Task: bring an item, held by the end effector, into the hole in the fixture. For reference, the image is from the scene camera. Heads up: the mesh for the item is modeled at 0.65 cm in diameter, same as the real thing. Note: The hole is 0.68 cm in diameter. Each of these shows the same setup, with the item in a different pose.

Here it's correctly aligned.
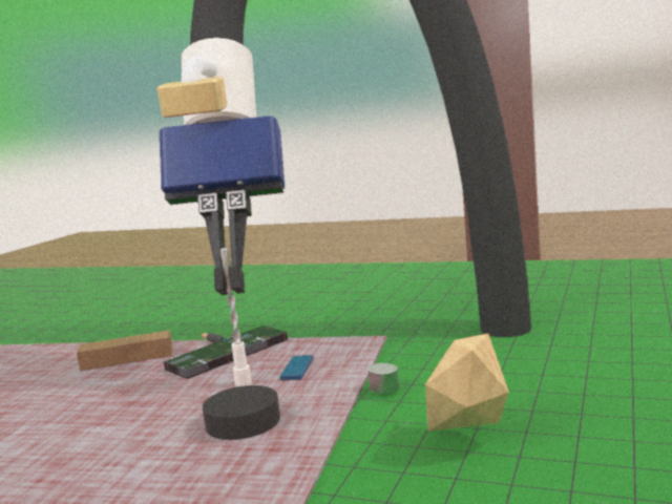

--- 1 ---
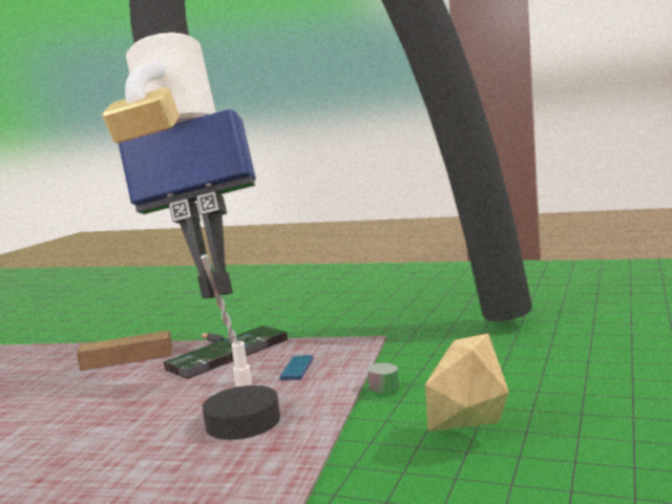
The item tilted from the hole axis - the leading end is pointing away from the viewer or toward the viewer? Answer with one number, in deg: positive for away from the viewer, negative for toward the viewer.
6.4

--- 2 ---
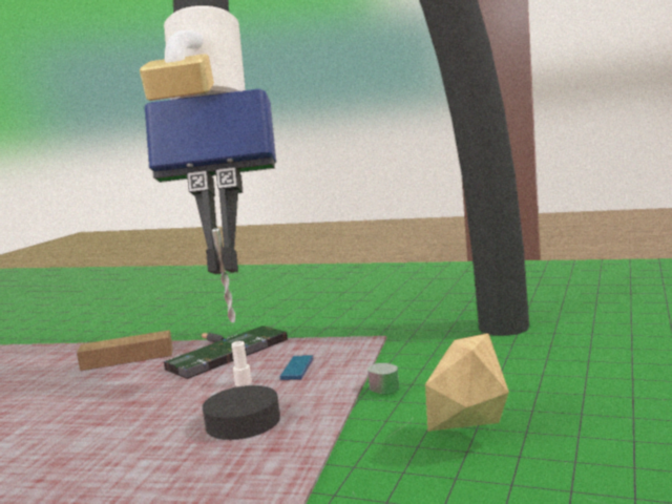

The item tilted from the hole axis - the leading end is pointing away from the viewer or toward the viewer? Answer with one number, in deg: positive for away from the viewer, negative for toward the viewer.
5.5
